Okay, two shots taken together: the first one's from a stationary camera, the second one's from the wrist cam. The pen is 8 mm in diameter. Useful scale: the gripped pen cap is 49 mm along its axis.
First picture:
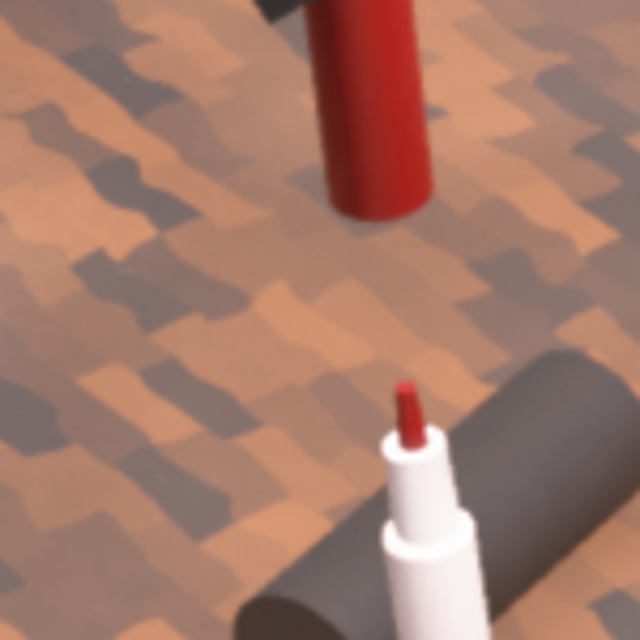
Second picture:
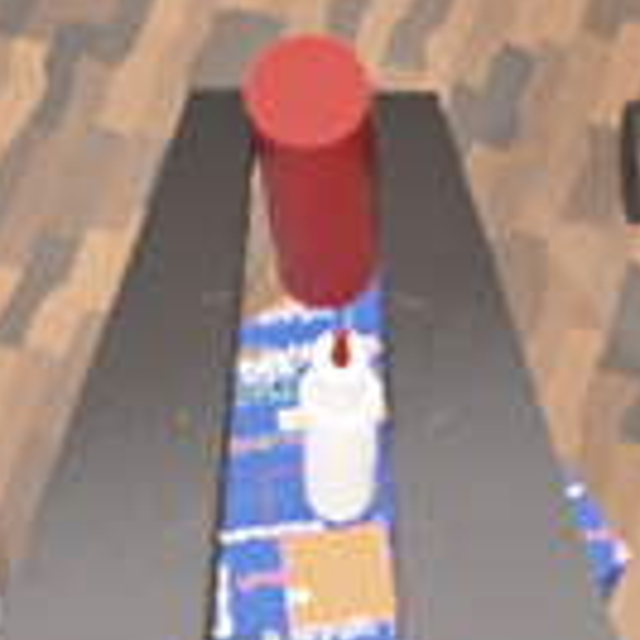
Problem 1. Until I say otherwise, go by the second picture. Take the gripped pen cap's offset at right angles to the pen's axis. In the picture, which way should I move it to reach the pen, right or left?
right
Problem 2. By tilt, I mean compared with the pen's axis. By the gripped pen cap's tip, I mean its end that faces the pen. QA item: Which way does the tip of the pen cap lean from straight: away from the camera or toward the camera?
The tip leans 4° away from the camera.
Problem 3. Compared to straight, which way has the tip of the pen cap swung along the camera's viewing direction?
Away from the camera
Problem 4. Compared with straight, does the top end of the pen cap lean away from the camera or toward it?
toward
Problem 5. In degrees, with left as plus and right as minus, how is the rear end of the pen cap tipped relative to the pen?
+2°
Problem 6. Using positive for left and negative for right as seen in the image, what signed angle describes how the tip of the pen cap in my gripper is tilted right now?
-2°
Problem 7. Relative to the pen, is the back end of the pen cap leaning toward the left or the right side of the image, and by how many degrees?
Toward the left side, 2 degrees
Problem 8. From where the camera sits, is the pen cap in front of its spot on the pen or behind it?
in front
